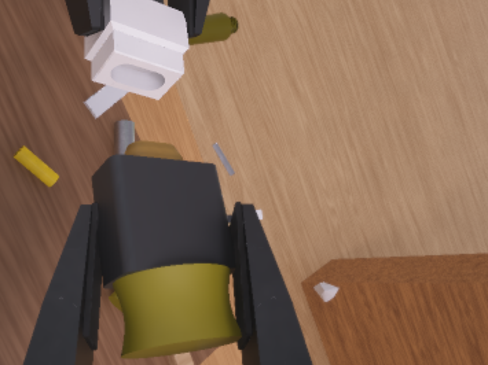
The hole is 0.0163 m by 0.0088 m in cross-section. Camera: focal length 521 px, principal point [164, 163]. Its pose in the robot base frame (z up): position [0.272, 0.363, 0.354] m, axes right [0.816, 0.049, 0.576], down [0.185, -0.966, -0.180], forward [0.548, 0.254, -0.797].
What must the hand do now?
Tilt the held piece's tail end 5 deg left and 3 deg to the near side, pivoting on its tip. Twist it 2 deg clockwise, as seen from its tail end. Shift the held piece 2 mm left and 8 mm to the far side. Then guide it straight in.
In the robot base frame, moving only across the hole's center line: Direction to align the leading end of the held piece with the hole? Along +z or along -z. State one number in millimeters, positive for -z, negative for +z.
8
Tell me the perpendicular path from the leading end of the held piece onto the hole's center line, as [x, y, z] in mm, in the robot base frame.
[2.7, -2.2, -7.6]
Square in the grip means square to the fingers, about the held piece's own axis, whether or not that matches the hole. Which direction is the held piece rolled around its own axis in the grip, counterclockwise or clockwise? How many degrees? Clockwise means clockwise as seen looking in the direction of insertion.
29 deg clockwise
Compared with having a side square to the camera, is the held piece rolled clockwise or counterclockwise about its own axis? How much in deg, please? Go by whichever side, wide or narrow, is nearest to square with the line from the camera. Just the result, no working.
32 deg clockwise
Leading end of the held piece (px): [150, 148]
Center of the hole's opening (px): [138, 77]
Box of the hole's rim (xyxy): [110, 64, 165, 90]
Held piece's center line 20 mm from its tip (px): [163, 225]
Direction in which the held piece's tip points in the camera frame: [-0.16, -0.89, 0.42]
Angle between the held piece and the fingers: 10 deg
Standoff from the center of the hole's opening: 28 mm
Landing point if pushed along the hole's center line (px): [145, 58]
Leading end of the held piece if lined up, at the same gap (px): [142, 164]
